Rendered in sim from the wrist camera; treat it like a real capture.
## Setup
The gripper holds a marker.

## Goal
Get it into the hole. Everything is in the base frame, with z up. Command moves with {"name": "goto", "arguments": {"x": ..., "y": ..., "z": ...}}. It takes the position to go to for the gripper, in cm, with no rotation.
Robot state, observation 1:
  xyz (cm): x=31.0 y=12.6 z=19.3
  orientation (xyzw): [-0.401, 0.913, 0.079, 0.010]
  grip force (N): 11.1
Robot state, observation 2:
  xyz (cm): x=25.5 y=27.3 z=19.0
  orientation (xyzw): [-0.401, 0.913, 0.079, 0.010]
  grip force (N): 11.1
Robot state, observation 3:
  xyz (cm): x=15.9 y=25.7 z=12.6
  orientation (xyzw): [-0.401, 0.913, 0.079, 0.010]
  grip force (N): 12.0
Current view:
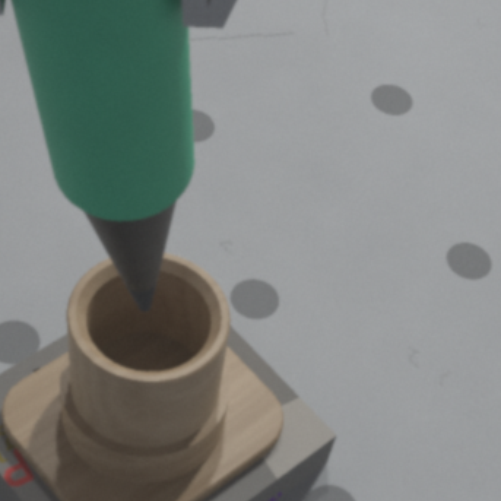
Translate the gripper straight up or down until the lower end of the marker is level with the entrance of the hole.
{"name": "goto", "arguments": {"x": 15.9, "y": 25.7, "z": 11.0}}

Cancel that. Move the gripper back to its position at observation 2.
{"name": "goto", "arguments": {"x": 25.5, "y": 27.3, "z": 19.0}}

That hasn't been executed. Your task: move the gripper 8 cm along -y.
{"name": "goto", "arguments": {"x": 15.9, "y": 17.7, "z": 12.6}}
